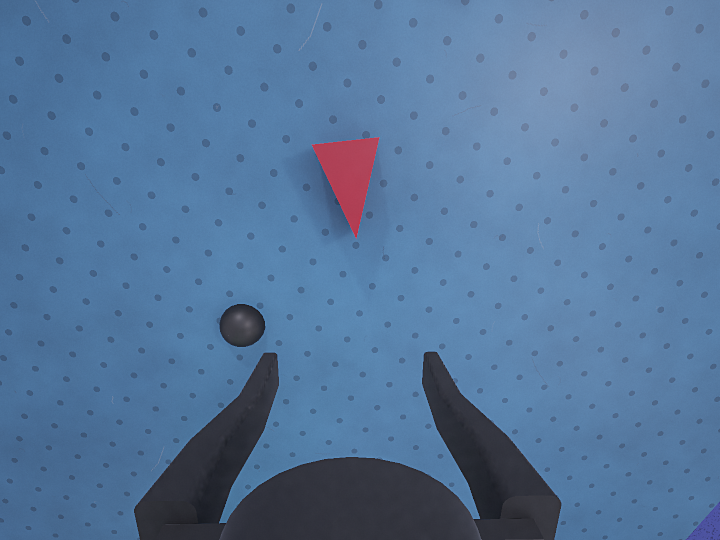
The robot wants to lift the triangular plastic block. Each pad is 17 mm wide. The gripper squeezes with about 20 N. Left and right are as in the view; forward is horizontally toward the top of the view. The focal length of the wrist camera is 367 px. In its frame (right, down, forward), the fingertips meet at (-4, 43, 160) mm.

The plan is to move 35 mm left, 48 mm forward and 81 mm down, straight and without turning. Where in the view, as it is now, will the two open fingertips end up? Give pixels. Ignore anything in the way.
(240, 229) and (344, 229)

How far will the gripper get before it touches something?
About 94 mm

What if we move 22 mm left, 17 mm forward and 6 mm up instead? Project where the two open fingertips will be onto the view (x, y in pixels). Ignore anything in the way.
(218, 341) and (373, 340)

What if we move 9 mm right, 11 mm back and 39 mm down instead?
(309, 348) and (424, 347)

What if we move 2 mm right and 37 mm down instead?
(295, 331) and (413, 331)
